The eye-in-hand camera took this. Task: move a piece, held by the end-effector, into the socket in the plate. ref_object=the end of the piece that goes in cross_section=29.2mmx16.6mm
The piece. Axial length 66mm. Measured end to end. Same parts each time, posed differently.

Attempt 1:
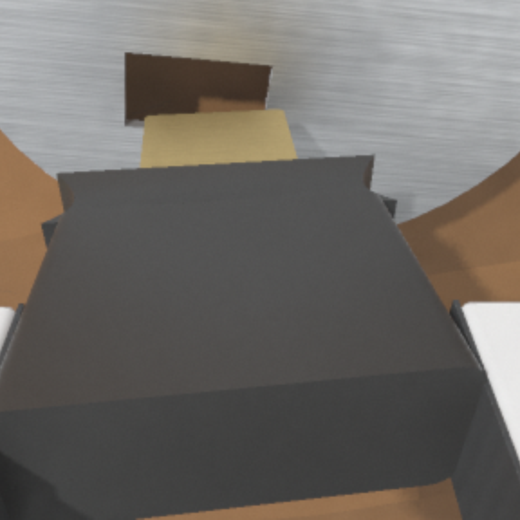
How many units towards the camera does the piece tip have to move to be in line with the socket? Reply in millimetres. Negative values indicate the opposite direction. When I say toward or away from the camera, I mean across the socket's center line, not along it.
+6.1

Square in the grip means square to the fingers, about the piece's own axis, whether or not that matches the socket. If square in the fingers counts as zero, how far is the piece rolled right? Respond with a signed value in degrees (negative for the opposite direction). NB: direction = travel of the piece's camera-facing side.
0

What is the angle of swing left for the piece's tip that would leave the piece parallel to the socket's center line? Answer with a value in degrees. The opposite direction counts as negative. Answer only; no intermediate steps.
-5
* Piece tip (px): (215, 142)
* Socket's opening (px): (196, 96)
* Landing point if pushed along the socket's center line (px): (217, 120)
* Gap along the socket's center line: 8.4 mm

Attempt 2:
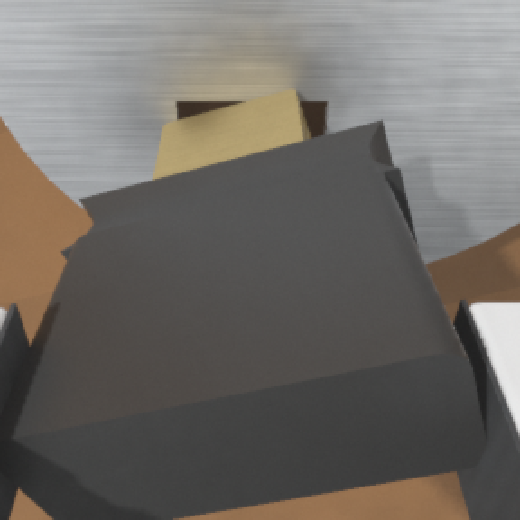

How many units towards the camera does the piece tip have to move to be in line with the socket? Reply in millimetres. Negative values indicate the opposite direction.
-1.3

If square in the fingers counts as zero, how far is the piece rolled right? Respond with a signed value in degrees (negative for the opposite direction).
-18

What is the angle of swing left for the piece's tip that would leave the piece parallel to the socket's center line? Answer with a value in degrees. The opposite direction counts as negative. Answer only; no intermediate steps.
0
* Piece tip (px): (240, 134)
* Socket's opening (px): (252, 138)
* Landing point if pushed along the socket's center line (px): (240, 134)
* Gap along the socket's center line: 0.1 mm

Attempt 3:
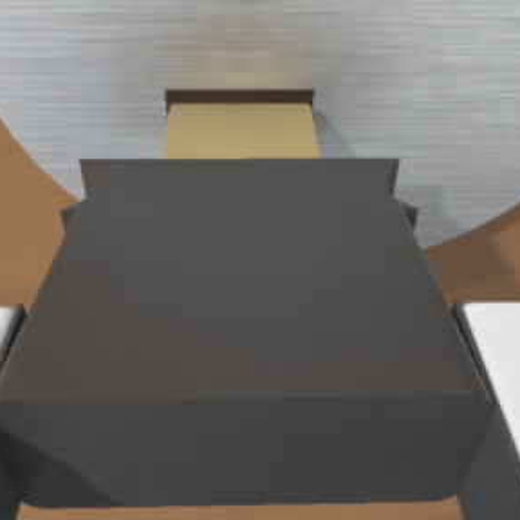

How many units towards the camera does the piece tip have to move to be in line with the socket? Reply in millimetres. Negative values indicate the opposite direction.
0.0

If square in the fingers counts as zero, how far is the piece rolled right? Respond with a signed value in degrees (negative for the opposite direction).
0

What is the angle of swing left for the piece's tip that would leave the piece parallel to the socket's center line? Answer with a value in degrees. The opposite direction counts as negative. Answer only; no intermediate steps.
0
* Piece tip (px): (240, 133)
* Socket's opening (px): (240, 126)
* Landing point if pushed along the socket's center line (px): (240, 126)
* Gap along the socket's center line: 2.6 mm

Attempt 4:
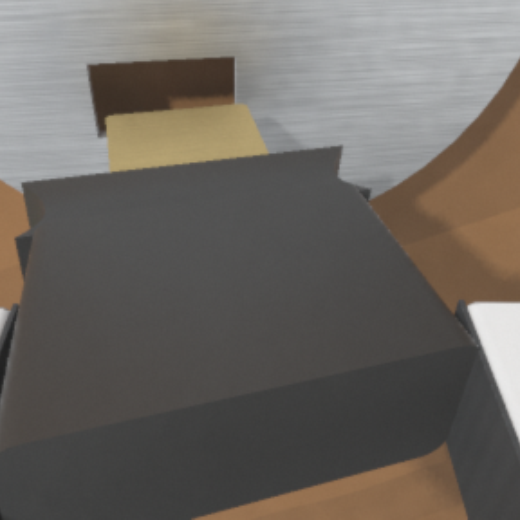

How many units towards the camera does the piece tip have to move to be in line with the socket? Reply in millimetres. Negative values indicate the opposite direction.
+4.0

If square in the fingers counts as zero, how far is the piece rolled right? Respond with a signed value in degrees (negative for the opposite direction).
+3

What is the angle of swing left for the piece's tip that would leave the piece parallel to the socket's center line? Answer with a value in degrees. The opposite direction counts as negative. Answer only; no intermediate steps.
-7
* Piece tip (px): (177, 140)
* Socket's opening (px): (165, 98)
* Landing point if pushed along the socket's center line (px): (176, 112)
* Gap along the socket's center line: 10.5 mm

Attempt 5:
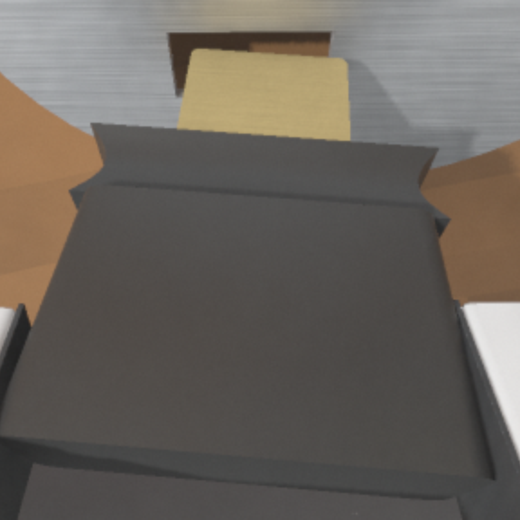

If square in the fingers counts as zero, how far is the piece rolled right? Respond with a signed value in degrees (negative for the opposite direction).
0

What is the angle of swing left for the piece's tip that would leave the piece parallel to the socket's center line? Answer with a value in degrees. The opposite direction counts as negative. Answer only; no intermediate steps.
+5
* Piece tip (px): (267, 80)
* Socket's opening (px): (250, 66)
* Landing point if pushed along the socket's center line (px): (267, 66)
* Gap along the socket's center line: 3.9 mm

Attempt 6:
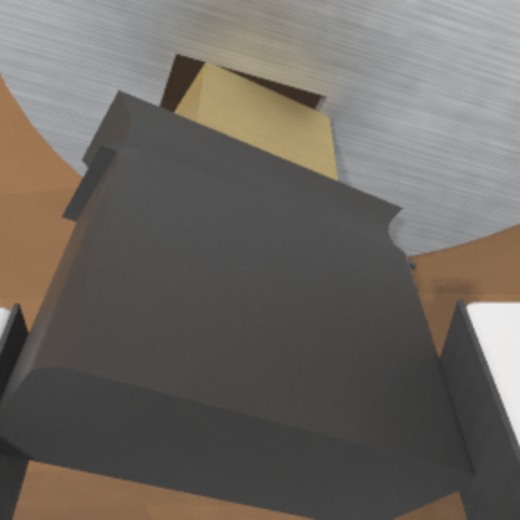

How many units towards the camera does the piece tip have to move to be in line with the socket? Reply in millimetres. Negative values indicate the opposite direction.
+0.8

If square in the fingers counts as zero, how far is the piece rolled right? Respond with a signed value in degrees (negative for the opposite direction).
+28

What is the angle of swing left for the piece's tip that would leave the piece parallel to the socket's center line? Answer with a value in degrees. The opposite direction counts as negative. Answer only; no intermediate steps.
0
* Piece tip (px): (250, 114)
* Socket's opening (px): (238, 110)
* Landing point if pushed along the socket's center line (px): (250, 113)
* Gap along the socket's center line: 0.2 mm

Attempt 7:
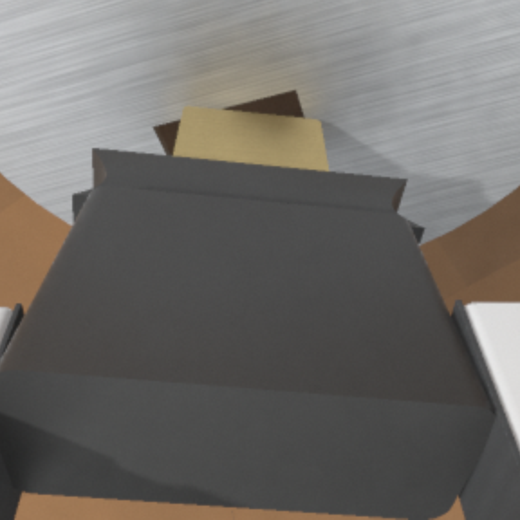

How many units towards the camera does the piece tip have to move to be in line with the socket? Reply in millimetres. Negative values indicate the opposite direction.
-0.9

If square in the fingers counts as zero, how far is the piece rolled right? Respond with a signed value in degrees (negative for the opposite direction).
+6

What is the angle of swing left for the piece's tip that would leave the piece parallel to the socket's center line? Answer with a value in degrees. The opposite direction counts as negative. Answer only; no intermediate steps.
+1
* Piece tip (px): (248, 142)
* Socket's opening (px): (236, 143)
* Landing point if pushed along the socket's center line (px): (248, 140)
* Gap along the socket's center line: 0.8 mm
